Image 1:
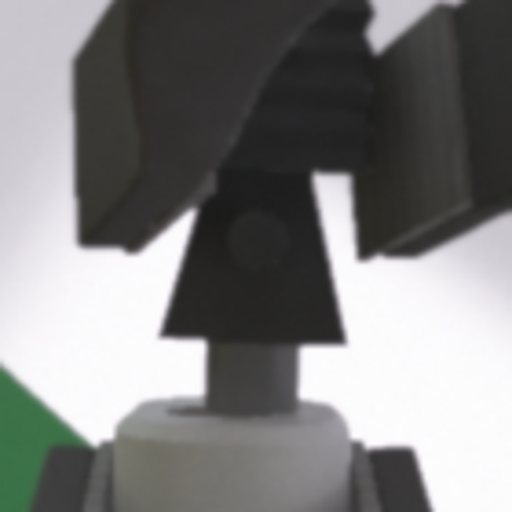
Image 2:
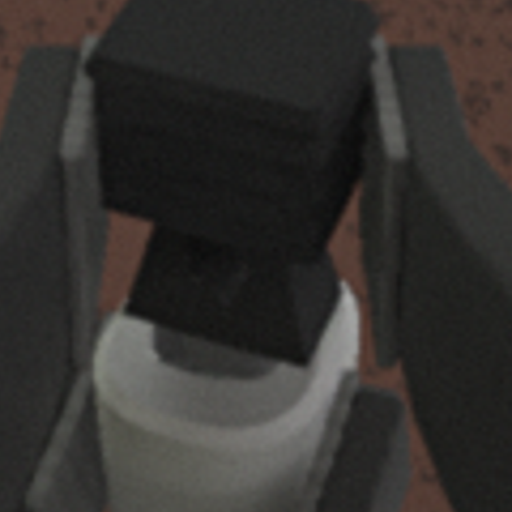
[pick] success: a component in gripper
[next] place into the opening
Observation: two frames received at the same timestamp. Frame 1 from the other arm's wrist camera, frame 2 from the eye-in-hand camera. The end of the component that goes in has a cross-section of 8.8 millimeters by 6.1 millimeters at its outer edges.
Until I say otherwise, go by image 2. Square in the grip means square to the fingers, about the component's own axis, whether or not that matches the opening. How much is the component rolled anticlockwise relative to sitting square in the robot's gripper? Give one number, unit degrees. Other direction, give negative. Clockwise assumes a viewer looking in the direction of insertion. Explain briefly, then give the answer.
Across its tip, its midline runs from x=190, y=339 to x=277, y=364
Square in the fingers, that would run from x=186, y=351 to x=280, y=351
So it's rolled about 21° clockwise
Final answer: -21

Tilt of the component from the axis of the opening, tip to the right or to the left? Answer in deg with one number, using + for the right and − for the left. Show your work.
Tip at x=233, y=351
30 mm back along its center line: x=234, y=97
If it were straight, that would be at x=225, y=93
The difference has a component of 8.3 px to the right
At about 13.08 px/mm, that's 8.3 / 13.08 = 0.6 mm
Its back end leans asin(0.6 / 30) = 1° that way, so its tip points to the left
Final answer: -1

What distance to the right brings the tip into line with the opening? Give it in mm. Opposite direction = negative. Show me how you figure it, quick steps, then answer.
Tip at x=233, y=351, opening at x=205, y=342
Gap along the axis ≈ 0.3 mm
Pushed straight in, it lands at x=233, y=353
Its miss has a component of 27.4 px to the right
Scale that way ≈ 11.33 px/mm
Offset = 27.4 / 11.33 = 2.4 mm
Final answer: -2.4

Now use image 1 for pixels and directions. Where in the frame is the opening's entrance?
x=219, y=412

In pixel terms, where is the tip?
x=250, y=410

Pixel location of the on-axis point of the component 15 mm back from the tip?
x=257, y=243

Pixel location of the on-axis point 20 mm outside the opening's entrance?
x=222, y=189

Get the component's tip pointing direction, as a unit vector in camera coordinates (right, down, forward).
[-0.04, 1.00, 0.01]

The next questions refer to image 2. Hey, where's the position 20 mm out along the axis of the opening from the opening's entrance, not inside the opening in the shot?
x=198, y=179

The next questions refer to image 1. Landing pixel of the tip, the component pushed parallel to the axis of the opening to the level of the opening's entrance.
x=250, y=413
